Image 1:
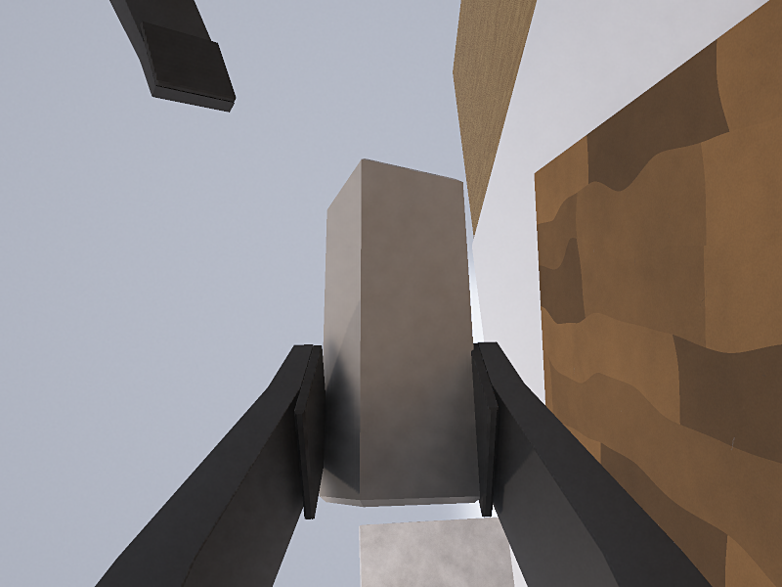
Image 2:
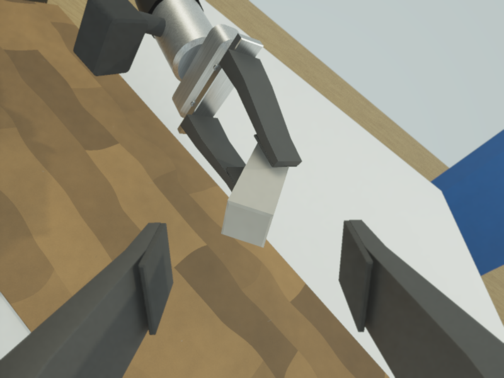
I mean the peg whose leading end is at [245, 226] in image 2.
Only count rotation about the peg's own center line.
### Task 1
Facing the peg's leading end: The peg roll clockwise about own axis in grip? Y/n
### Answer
No

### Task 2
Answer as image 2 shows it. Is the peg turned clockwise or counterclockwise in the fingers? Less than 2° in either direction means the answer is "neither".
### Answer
Counterclockwise

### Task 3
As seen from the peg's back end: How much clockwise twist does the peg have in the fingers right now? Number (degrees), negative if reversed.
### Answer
24
